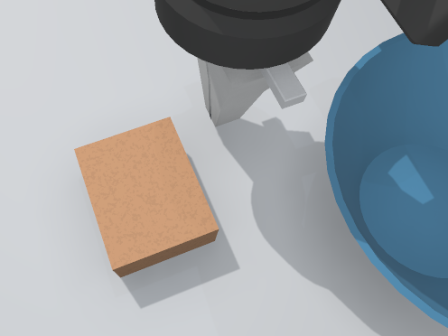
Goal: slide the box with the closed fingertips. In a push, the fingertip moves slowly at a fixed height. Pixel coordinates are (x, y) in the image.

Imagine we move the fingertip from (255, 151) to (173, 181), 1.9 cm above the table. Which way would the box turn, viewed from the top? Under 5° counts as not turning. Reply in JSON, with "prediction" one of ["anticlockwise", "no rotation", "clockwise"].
{"prediction": "no rotation"}
